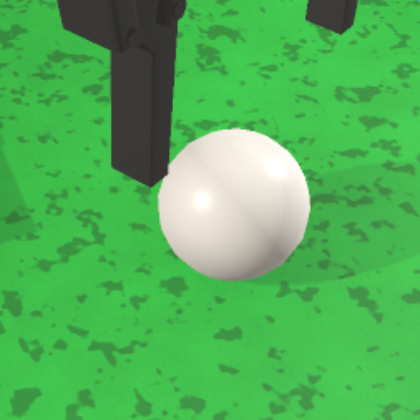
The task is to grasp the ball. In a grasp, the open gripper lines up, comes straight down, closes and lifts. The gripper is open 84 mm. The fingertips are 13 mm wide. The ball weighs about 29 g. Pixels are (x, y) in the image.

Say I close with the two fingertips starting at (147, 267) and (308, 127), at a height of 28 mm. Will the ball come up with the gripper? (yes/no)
yes
